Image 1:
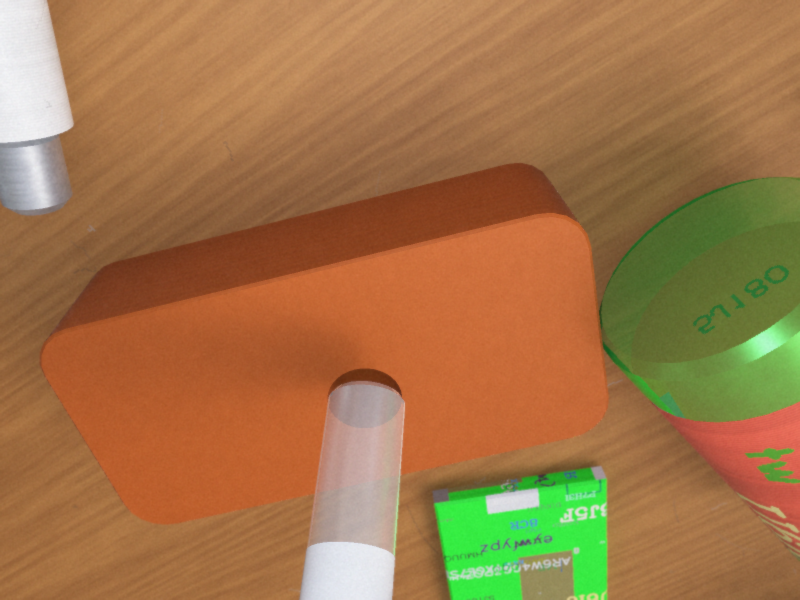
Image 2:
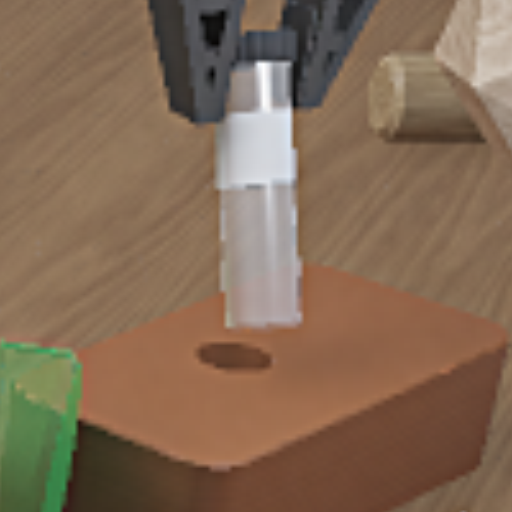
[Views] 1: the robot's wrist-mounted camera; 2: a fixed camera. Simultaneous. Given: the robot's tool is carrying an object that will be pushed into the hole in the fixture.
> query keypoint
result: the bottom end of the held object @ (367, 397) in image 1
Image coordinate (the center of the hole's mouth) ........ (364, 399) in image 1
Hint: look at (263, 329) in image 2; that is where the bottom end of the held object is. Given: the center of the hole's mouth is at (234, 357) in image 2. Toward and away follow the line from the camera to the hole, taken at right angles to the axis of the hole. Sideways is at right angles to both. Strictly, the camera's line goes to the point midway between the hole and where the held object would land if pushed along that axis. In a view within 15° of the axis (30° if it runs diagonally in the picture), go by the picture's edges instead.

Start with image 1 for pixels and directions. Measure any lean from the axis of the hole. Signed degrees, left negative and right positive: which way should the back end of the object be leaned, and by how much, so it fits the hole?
+6°

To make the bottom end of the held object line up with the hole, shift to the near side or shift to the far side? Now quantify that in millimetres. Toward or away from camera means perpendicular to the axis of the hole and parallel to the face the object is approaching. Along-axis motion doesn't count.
far side, 6.2 mm

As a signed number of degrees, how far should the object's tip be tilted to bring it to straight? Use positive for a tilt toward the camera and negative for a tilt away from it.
-25°

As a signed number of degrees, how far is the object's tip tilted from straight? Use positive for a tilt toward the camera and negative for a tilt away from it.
+25°
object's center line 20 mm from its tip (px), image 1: (354, 517)
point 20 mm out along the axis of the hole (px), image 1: (365, 478)
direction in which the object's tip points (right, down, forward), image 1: [0.07, -0.81, 0.58]
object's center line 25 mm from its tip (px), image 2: (256, 188)
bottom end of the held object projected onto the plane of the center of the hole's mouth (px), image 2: (255, 370)
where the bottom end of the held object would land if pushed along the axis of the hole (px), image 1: (367, 370)

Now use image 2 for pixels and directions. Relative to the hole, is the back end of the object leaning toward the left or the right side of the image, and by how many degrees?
Toward the left side, 13 degrees
